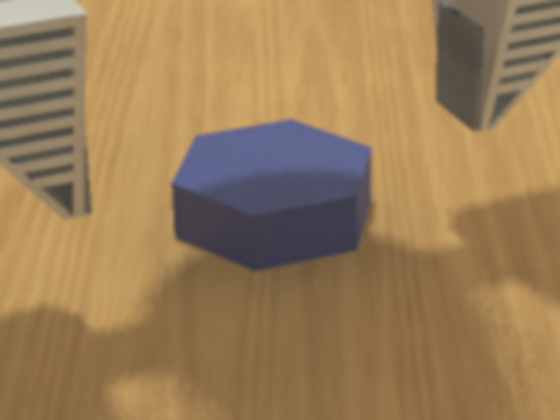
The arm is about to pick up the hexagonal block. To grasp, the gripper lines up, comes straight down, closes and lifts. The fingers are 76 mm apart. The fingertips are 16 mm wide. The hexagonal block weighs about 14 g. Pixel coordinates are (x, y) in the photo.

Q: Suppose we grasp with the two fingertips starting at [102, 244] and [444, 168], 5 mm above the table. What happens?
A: It's held firmly, and lifts cleanly.
